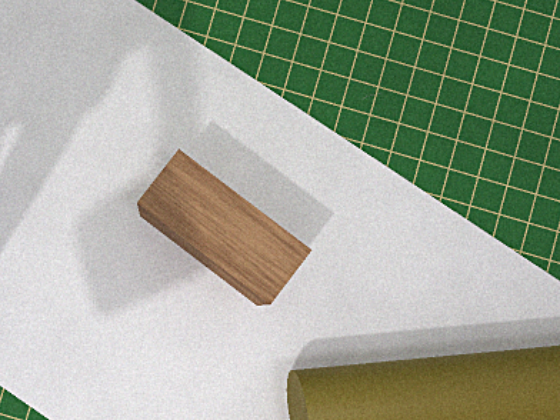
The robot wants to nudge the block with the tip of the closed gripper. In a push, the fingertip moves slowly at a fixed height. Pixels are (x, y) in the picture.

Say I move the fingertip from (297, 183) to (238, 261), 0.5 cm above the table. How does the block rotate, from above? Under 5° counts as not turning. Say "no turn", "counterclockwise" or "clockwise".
clockwise
